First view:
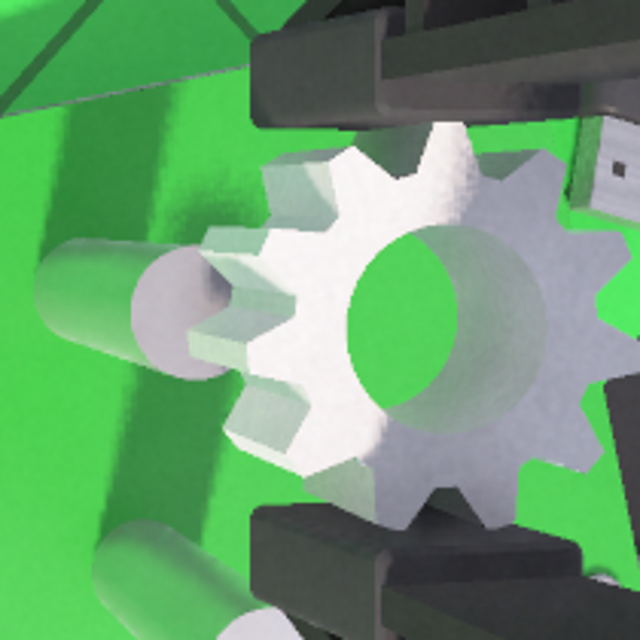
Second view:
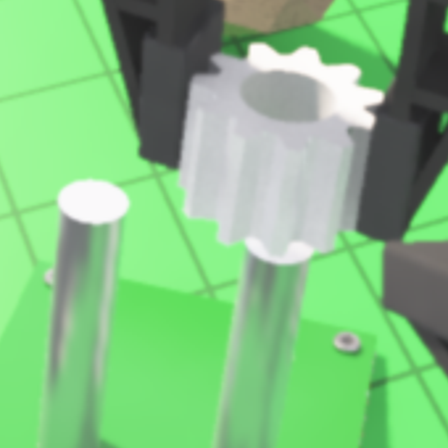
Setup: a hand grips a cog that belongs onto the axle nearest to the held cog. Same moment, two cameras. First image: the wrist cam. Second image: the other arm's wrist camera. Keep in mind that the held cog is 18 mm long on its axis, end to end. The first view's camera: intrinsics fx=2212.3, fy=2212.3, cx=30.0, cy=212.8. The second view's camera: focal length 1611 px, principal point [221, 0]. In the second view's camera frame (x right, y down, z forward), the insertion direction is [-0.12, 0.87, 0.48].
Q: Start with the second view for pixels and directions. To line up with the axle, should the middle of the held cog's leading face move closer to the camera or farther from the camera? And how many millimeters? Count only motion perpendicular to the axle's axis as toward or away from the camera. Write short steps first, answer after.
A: The second view: leading end at [271, 198], axle at [279, 241]
The first view: leading end at [367, 316], axle at [196, 312]
Let g be the gap along the axis, d the offset away from the second view's camera, and s the offset to the right in the second view
s ≈ -2.3 mm
In the second view it looks 5.9 mm out along the axis: 0.8 g + 0.6 d = 5.9
In the first view it looks 12.5 mm out along the axis: 0.23 g - 0.87 d - 0.44 s = 12.5
Solving: g = 14.4 mm, d = -9.4 mm
=> Farther, 9.4 mm
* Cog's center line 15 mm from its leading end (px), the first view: [433, 326]
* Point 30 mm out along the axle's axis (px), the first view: [296, 332]
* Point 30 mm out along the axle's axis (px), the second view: [307, 77]
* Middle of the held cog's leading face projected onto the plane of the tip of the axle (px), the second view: [258, 276]
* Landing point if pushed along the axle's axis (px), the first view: [313, 308]
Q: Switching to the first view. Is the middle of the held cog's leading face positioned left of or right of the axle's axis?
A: Right
